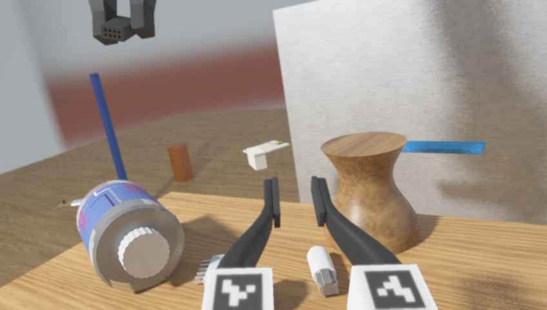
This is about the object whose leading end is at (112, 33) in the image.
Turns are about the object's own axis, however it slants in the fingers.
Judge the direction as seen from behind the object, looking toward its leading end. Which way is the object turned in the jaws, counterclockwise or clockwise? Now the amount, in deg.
counterclockwise, 19 degrees
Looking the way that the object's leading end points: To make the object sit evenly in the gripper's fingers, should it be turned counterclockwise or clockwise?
clockwise
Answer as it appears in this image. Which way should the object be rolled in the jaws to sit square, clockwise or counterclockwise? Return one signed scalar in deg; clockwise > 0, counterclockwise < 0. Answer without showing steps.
-19
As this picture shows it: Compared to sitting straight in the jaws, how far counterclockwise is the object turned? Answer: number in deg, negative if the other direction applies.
-19
